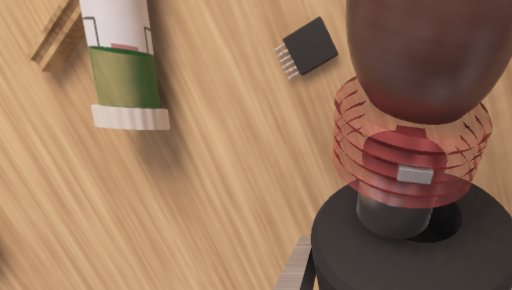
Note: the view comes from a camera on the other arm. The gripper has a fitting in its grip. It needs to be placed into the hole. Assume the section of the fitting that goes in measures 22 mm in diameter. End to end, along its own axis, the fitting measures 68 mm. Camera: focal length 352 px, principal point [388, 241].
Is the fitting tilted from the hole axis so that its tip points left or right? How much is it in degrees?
7° left
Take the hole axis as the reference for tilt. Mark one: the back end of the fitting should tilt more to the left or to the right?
left
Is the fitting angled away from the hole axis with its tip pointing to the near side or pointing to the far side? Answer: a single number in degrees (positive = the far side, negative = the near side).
-1
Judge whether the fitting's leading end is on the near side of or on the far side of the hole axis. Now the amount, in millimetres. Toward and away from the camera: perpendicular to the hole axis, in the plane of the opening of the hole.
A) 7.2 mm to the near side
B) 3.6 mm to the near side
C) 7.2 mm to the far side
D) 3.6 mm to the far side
B
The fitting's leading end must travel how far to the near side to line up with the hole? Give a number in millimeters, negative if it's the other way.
-3.6
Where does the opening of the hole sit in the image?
[422, 213]
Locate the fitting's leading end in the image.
[392, 214]
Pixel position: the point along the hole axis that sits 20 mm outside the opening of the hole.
[429, 157]
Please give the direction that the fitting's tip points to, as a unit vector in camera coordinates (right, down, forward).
[-0.15, 0.70, 0.70]
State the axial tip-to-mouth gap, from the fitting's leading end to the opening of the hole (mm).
1.9
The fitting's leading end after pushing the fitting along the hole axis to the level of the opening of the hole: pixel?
[392, 219]
